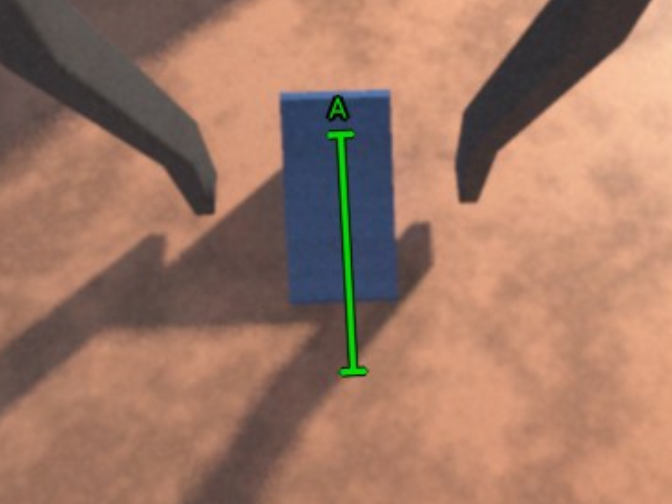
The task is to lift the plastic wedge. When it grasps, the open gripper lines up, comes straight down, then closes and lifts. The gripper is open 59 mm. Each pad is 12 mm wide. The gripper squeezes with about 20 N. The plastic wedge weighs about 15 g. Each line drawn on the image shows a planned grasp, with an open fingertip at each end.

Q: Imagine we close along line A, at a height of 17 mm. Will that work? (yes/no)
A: no
